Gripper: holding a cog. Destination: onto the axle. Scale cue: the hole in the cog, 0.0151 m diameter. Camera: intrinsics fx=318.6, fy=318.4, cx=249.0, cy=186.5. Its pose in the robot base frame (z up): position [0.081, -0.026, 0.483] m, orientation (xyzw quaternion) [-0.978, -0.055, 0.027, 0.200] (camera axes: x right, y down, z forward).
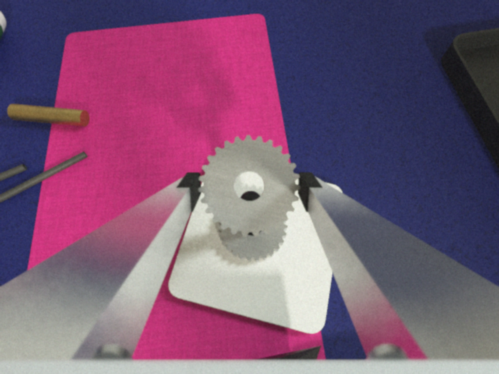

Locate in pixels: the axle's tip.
(250, 199)
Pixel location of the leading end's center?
(249, 186)
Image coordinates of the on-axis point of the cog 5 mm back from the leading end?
(249, 186)
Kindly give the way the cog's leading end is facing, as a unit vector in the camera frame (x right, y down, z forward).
[0.00, 0.03, 1.00]
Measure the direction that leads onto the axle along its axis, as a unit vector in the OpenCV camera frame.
[0.03, 0.39, 0.92]
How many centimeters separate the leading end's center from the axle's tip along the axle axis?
1.85 cm
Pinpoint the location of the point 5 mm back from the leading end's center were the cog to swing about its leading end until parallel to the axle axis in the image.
(249, 182)
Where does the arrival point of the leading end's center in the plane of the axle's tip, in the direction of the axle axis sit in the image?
(250, 199)
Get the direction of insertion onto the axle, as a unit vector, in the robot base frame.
[0.00, 0.00, -1.00]
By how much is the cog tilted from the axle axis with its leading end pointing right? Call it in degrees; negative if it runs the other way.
0
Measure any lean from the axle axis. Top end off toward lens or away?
toward
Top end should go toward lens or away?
away
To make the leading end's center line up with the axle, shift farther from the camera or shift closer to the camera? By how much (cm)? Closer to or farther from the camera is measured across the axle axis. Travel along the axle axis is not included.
Closer, 0.02 cm
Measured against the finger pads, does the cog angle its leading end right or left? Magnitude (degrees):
0°
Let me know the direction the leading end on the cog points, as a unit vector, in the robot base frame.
[-0.07, 0.36, -0.93]
